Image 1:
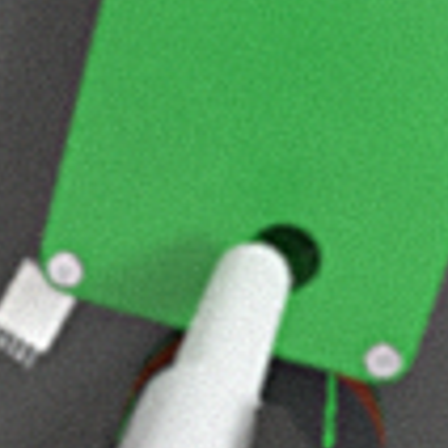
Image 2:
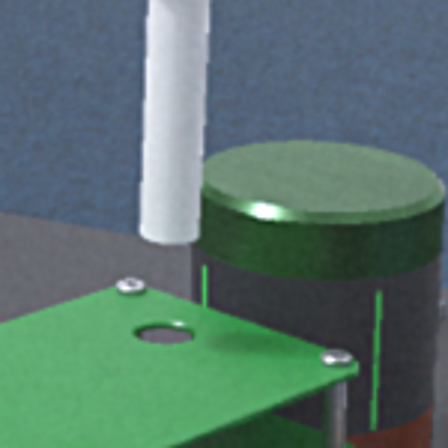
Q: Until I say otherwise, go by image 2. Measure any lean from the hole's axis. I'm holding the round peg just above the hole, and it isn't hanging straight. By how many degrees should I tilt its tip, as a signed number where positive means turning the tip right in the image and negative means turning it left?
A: 2°

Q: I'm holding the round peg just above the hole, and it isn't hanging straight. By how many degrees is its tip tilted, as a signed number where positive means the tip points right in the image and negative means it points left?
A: -2°

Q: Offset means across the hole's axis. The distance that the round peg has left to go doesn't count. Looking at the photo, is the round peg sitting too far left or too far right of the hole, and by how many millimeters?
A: Too far right, 1 mm

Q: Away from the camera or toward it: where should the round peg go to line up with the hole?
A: Away from it
